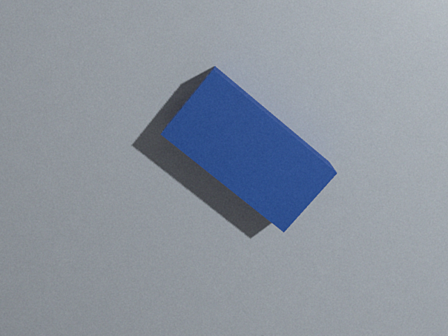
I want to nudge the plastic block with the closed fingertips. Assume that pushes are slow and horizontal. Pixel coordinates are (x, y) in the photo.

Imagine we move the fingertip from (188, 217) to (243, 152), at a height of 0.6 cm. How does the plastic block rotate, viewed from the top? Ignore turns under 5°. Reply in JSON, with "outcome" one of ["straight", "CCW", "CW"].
{"outcome": "straight"}
